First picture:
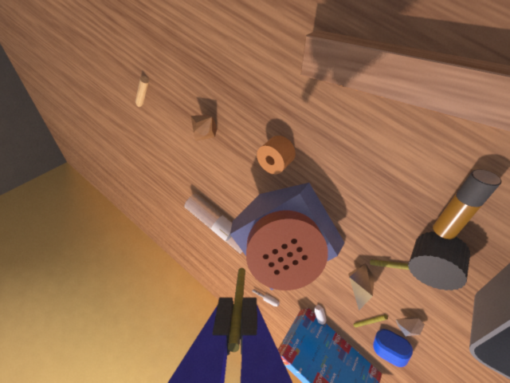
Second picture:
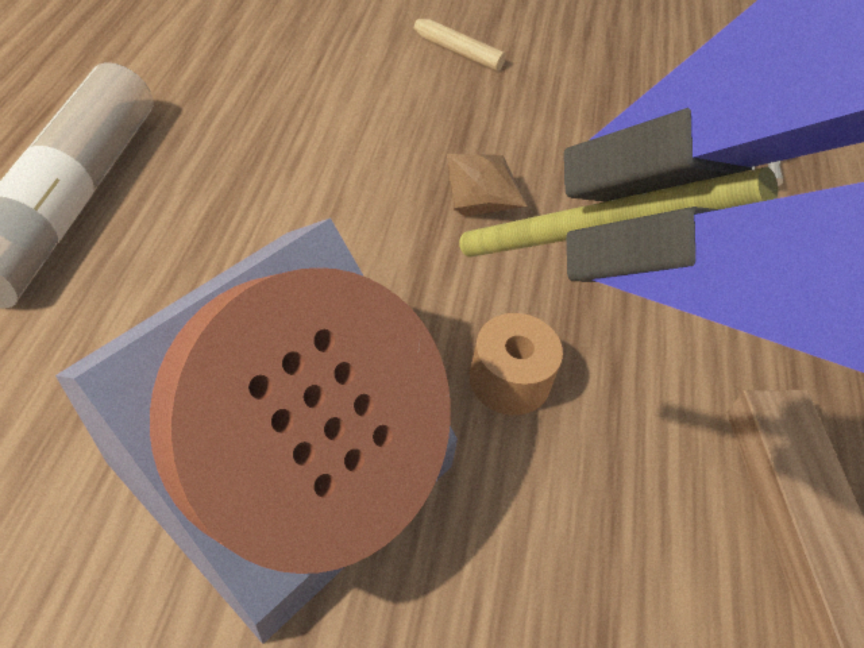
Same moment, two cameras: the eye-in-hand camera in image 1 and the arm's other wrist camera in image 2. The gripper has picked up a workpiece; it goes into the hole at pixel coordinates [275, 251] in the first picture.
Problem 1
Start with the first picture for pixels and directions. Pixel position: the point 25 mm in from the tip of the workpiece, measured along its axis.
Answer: (239, 293)
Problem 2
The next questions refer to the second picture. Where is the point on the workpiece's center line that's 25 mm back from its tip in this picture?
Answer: (557, 227)
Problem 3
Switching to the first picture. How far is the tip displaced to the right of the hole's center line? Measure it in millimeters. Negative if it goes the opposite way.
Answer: -27.1
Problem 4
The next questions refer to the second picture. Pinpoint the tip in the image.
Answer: (469, 244)
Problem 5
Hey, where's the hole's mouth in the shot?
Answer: (344, 373)
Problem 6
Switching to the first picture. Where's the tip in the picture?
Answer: (241, 271)
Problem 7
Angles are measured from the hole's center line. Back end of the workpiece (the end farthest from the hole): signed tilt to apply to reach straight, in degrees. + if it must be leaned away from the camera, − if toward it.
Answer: 4°
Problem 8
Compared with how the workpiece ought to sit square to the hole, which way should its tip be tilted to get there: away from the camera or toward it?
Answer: Toward it
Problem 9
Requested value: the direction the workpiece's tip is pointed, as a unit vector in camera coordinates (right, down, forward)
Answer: [0.01, -0.25, 0.97]
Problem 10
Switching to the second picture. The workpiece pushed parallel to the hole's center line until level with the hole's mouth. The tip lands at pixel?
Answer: (373, 264)
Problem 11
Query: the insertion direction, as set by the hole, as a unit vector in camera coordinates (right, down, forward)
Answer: [-0.56, 0.03, 0.83]
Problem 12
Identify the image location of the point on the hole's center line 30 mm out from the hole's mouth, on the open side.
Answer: (408, 376)
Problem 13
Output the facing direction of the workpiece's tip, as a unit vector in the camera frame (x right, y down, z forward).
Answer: [-0.61, 0.04, 0.79]
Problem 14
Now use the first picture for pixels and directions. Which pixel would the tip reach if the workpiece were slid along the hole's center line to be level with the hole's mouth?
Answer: (244, 242)
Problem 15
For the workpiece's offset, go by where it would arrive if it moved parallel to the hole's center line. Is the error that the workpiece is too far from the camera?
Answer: No
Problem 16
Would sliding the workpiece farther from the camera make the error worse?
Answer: No
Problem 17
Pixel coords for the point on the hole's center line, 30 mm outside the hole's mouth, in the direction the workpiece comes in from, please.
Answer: (278, 272)
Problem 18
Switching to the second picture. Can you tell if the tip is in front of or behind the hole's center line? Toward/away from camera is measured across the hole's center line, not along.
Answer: Behind
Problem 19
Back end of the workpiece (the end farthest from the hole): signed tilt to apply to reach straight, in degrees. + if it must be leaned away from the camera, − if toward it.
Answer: -4°
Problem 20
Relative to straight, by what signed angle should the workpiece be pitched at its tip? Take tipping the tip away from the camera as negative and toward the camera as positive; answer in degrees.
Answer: -4°
